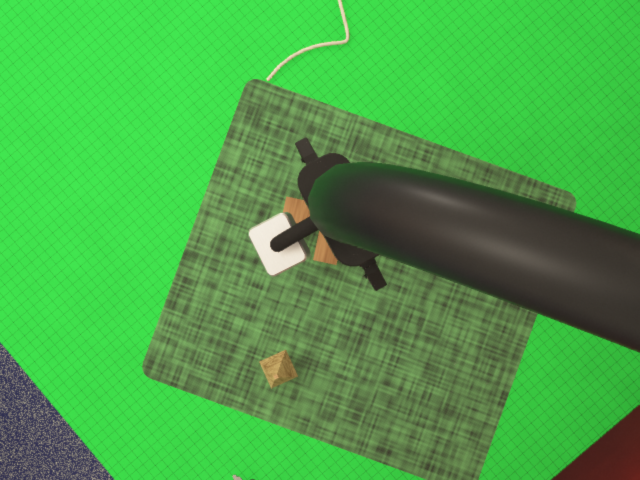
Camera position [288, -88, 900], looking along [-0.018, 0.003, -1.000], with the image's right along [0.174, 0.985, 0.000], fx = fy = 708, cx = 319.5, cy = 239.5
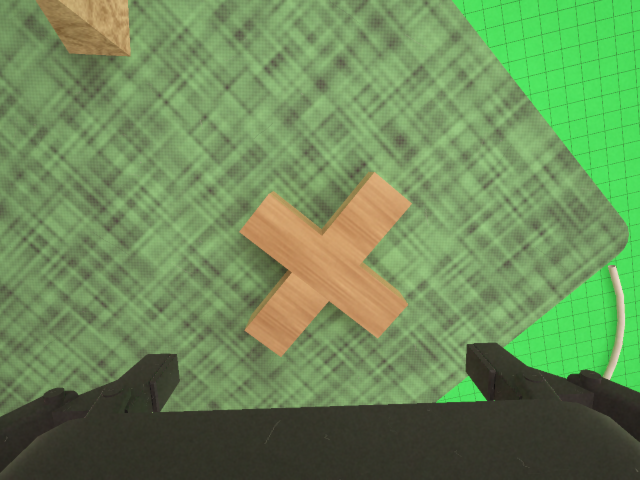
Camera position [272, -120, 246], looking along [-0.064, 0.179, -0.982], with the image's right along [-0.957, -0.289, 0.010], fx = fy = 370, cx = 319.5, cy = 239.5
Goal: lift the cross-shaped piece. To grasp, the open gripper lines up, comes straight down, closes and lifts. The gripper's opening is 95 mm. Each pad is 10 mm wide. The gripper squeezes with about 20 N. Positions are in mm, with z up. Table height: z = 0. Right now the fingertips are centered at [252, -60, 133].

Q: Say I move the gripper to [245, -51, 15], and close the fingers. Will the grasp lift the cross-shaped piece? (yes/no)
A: yes
